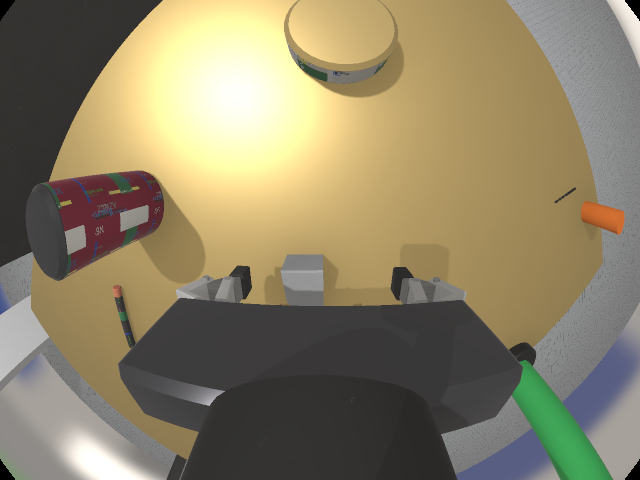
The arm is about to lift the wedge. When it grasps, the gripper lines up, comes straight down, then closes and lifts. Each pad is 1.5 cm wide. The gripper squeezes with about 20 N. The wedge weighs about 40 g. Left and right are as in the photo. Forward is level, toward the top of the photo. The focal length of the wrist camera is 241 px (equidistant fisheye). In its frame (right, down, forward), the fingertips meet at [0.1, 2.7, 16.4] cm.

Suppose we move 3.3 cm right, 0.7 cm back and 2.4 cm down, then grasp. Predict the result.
A finger hits the wedge on the way in.

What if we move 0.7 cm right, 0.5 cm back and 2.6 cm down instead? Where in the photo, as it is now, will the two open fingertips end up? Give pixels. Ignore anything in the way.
[269, 270] and [391, 270]

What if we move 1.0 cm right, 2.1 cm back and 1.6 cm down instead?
[271, 292] and [395, 292]

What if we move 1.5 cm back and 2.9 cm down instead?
[262, 278] and [380, 279]

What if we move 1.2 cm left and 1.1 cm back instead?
[237, 291] and [374, 293]

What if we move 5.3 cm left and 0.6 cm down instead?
[191, 271] and [316, 275]

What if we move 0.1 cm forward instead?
[250, 275] and [391, 276]

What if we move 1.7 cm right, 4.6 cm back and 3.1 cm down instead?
[284, 309] and [394, 308]
